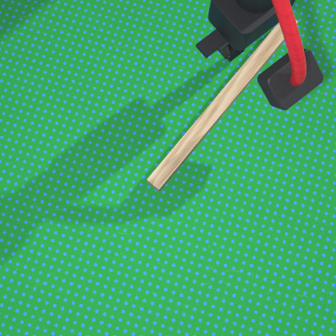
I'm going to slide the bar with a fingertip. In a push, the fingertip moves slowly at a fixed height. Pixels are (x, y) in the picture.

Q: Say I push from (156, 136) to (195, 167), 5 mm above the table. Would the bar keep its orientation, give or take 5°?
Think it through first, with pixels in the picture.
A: In the picture, it goes mostly right.
The center of mass is at (223, 101).
The push's line passes below the center of mass.
Pushing right, below the center of mass, turns it counterclockwise.
Answer: No.
